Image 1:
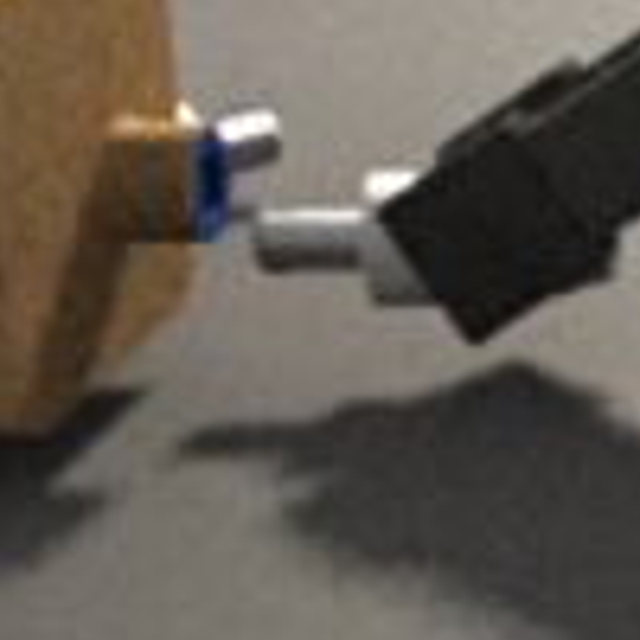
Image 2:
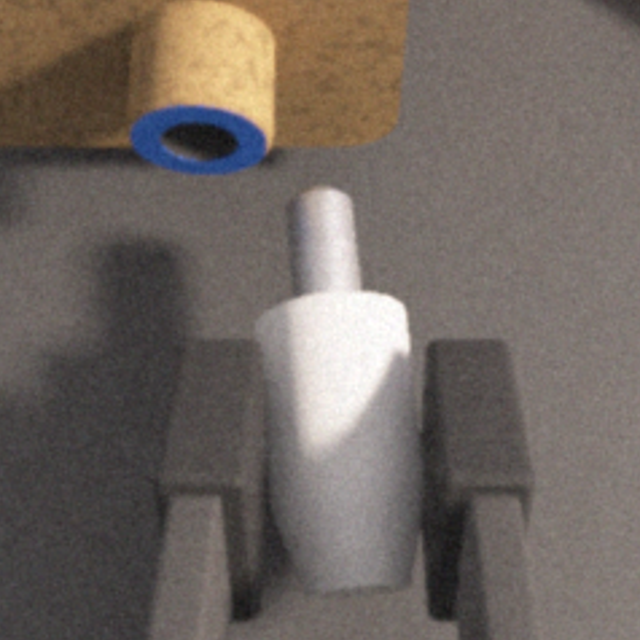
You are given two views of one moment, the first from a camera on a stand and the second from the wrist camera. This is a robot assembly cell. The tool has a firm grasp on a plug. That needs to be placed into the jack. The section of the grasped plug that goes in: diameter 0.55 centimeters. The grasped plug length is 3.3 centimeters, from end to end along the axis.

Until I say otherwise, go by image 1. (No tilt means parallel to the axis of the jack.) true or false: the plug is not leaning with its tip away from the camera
true
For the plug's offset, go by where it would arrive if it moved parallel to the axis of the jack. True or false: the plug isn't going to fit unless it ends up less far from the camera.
True
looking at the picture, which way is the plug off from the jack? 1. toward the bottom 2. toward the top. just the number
1
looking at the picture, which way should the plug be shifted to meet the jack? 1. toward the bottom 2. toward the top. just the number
2
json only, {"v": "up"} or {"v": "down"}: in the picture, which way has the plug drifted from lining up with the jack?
{"v": "down"}
